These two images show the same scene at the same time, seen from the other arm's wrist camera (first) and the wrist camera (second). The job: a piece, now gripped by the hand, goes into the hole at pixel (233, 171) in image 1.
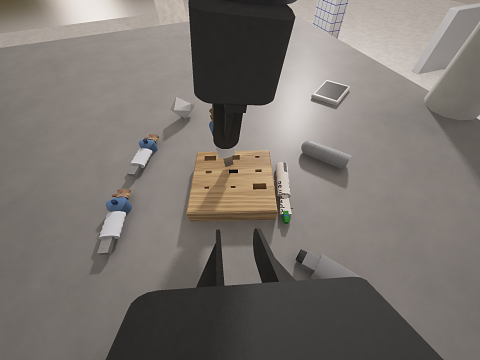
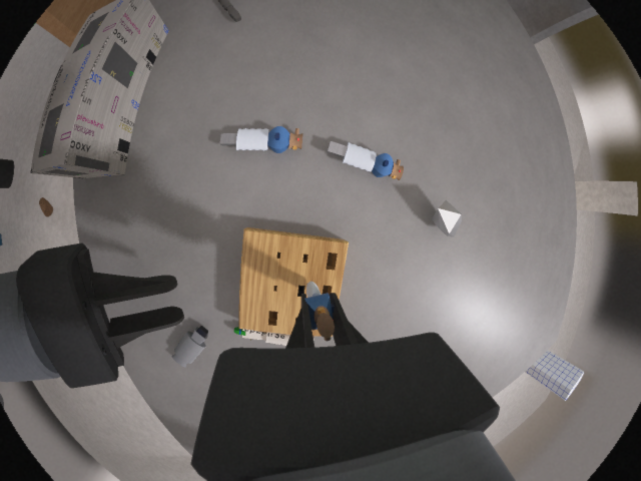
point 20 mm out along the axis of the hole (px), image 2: (302, 300)
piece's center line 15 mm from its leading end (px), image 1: (226, 154)
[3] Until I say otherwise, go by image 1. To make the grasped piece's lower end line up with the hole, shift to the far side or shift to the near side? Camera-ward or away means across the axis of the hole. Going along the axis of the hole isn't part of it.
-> near side
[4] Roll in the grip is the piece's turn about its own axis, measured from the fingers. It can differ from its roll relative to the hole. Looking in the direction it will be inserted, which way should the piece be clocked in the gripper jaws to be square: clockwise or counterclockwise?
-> Clockwise
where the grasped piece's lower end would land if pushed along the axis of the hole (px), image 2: (310, 286)
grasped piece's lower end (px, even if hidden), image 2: (310, 288)
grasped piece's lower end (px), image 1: (228, 164)
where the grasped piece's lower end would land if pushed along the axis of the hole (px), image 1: (229, 166)
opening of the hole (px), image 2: (301, 291)
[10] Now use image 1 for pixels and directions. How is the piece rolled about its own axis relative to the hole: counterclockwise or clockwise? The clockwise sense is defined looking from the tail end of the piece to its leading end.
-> counterclockwise
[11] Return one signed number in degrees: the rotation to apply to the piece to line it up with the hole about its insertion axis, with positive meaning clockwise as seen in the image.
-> 19
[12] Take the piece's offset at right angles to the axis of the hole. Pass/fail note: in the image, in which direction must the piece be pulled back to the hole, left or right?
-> Right
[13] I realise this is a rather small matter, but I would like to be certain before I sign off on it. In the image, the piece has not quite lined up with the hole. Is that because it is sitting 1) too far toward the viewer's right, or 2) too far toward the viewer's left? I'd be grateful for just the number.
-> 2
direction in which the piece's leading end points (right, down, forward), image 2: [-0.15, -0.07, 0.99]
